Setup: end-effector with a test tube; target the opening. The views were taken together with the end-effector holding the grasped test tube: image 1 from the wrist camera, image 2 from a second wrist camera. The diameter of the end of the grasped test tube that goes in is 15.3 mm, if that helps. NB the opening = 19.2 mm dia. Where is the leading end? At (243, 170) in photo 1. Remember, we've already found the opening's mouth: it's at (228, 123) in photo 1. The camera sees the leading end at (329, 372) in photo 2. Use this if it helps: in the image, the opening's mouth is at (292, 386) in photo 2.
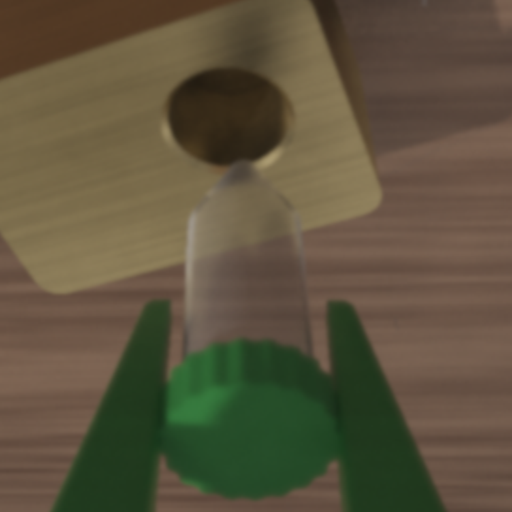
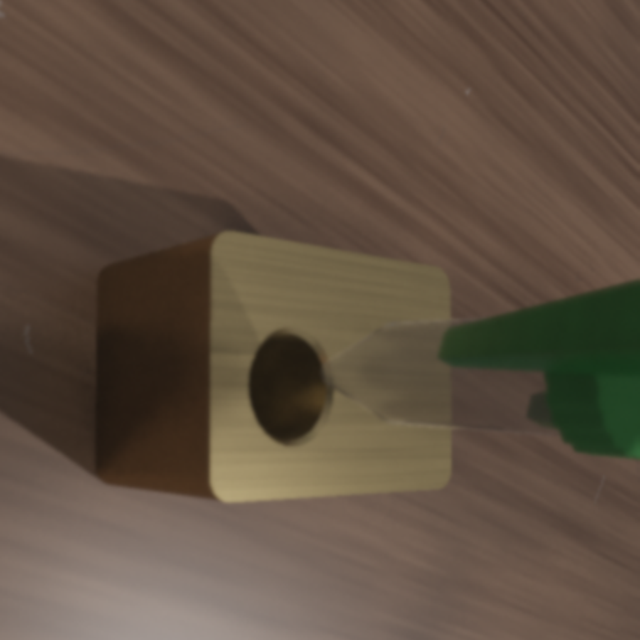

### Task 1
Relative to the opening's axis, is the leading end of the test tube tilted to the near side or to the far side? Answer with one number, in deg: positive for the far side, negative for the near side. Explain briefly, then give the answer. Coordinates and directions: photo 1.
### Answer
Leading end at (243, 170)
30 mm back along its center line: (246, 316)
If it were straight, that would be at (242, 326)
The difference has a component of 10.2 px to the near side
At about 5.54 px/mm, that's 10.2 / 5.54 = 1.8 mm
Its rear end leans asin(1.8 / 30) = 3° that way, so its leading end points to the far side
=> 3

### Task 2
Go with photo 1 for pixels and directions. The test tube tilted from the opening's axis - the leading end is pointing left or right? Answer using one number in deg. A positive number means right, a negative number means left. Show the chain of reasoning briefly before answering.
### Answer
Leading end at (243, 170)
30 mm back along its center line: (246, 316)
If it were straight, that would be at (242, 326)
The difference has a component of 4.3 px right
At about 8.22 px/mm, that's 4.3 / 8.22 = 0.5 mm
Its rear end leans asin(0.5 / 30) = 1° that way, so its leading end points left
=> -1

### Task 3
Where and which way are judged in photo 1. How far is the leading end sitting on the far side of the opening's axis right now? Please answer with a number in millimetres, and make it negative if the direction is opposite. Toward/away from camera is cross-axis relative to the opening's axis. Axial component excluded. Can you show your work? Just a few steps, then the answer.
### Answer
Photo 1: leading end at (243, 170), opening at (228, 123)
Photo 2: leading end at (329, 372), opening at (292, 386)
Let g be the gap along the axis, d the offset away from photo 1's camera, and s the offset to the right in photo 1
s ≈ 2.5 mm
In photo 1 it looks 7.0 mm out along the axis: 0.59 g + 0.8 d - 0.01 s = 7.0
In photo 2 it looks -2.2 mm across the axis (down is positive): -0.91 d - 0.42 s = -2.2
Solving: g = 10.2 mm, d = 1.3 mm
=> 1.3
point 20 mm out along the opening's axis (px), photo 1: (225, 208)
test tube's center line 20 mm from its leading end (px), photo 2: (431, 373)
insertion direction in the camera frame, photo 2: [-0.54, 0.03, 0.84]
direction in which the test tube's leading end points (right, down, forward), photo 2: [-0.51, -0.02, 0.86]
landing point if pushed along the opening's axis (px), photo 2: (285, 374)
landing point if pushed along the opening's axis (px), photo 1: (243, 129)

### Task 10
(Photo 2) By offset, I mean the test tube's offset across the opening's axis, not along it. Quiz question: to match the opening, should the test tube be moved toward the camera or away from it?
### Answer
Away from it
